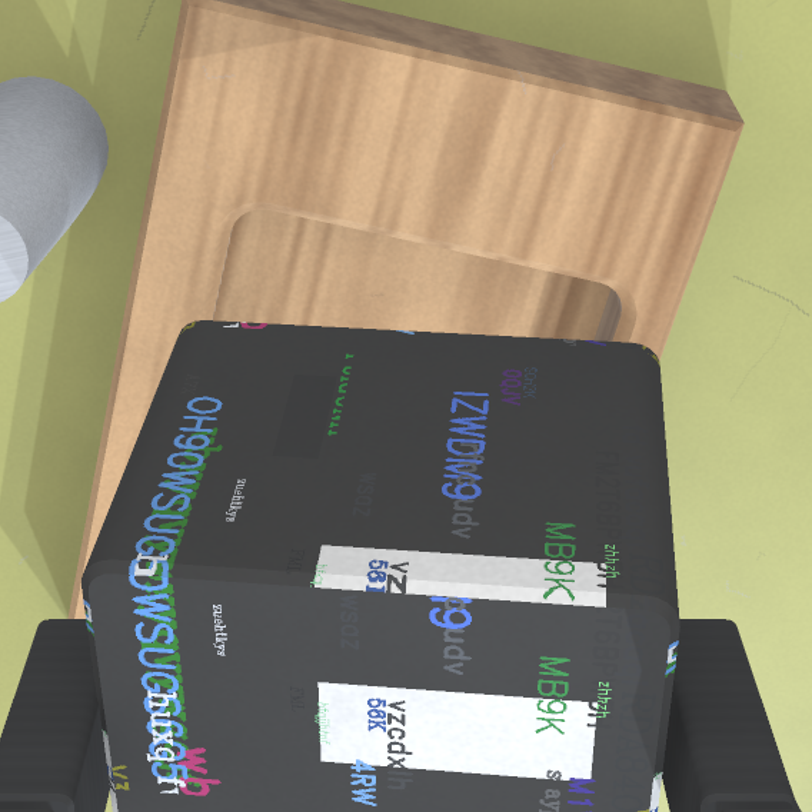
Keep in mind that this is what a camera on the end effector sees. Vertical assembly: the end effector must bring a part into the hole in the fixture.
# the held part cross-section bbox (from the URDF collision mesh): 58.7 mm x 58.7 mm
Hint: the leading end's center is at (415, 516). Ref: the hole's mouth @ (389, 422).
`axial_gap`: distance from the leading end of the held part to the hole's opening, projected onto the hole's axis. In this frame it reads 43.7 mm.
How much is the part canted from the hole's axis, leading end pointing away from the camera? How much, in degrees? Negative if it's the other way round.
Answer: -5

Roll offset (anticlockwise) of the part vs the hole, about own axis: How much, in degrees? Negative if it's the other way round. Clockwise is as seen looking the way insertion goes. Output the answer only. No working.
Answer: 13

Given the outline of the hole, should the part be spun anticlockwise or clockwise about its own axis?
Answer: clockwise

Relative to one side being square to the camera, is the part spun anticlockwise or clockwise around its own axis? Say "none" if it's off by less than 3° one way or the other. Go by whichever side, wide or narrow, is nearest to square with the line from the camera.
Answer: anticlockwise

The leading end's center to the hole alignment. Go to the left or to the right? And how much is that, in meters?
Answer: left, 0.004 m

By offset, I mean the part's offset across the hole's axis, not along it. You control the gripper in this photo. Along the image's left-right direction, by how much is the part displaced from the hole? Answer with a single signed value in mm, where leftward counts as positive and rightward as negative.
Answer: -4 mm

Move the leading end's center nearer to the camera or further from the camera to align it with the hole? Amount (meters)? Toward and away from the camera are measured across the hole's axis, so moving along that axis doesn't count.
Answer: further, 0.012 m

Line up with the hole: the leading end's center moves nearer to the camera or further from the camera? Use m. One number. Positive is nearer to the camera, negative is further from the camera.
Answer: -0.012

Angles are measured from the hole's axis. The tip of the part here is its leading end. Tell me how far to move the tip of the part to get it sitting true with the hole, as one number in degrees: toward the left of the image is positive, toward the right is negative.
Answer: 5°

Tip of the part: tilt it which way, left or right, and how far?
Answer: 5° to the left

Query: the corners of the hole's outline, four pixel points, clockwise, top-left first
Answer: (235, 208), (631, 295), (523, 611), (165, 540)

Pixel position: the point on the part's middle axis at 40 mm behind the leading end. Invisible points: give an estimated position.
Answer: (382, 753)

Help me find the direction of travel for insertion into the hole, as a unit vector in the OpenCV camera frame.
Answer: [0.01, -0.44, 0.90]

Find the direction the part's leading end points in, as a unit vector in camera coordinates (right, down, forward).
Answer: [0.10, -0.51, 0.85]

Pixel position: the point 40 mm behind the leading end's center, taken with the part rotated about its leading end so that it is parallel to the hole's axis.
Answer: (417, 730)

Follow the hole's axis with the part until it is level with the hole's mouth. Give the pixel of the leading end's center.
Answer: (413, 355)
